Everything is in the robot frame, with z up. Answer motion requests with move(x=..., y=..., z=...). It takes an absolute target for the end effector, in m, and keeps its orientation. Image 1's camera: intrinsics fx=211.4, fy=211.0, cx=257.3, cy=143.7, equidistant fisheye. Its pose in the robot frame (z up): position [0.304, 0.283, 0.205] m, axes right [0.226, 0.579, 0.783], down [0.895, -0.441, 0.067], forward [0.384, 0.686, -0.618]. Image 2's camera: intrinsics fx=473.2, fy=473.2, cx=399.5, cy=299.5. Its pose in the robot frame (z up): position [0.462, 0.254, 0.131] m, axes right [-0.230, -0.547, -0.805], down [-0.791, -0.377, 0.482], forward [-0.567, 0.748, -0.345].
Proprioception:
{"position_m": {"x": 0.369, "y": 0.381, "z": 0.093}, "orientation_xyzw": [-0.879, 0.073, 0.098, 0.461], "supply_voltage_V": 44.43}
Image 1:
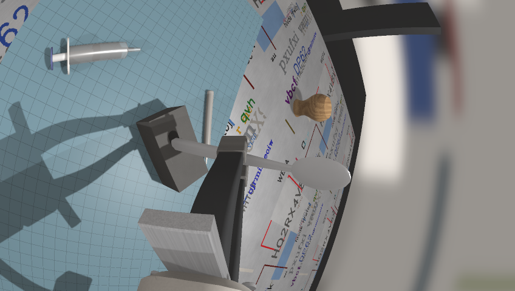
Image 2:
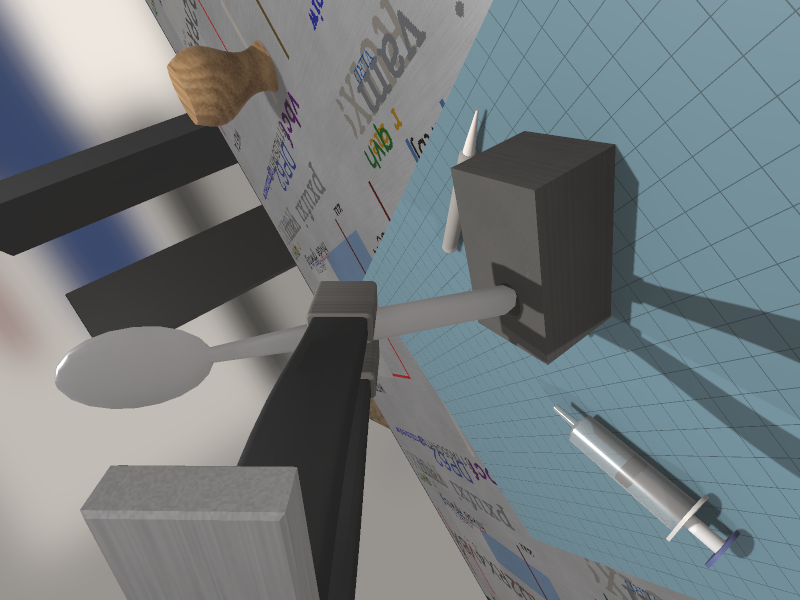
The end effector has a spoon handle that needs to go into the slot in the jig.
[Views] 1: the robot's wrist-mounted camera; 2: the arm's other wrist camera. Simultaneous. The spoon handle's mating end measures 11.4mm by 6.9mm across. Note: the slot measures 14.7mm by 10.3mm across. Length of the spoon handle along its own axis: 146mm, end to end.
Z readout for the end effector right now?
0.093 m
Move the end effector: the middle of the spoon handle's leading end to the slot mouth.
move(x=0.366, y=0.384, z=0.092)
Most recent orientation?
[-0.879, 0.073, 0.098, 0.461]
